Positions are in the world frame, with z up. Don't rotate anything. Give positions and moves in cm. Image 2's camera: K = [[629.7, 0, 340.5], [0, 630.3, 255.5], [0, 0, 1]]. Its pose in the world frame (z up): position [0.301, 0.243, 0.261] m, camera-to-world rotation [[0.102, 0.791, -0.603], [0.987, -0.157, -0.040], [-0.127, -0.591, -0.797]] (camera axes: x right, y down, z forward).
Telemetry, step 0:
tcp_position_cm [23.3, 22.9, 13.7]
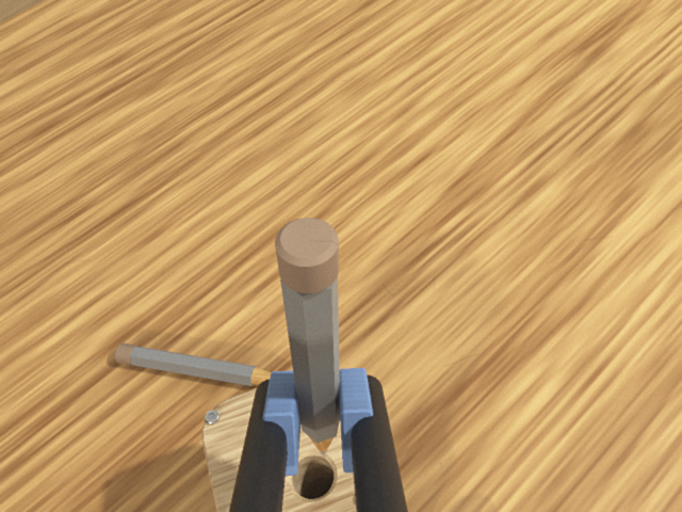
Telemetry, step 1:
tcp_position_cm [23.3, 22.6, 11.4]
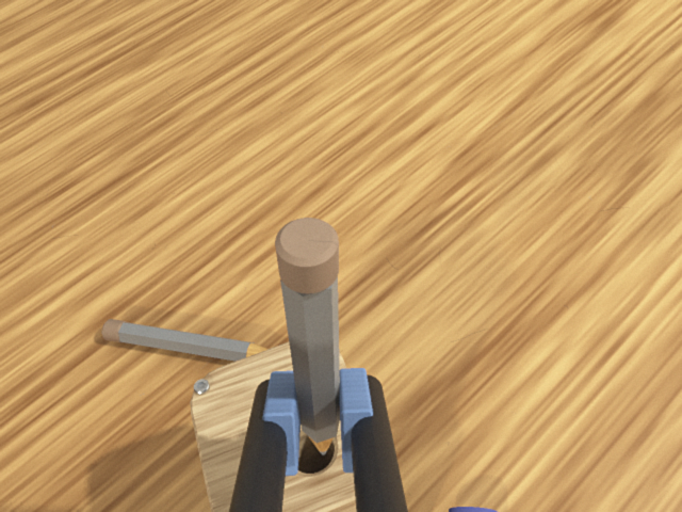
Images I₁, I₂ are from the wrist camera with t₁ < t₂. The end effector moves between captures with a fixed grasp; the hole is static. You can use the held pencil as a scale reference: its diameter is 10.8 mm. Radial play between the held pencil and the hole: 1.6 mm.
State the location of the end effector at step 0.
[23.3, 22.9, 13.7]
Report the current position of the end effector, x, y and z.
[23.3, 22.6, 11.4]
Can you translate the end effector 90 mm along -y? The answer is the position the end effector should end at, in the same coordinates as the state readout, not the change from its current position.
[23.3, 13.6, 11.4]
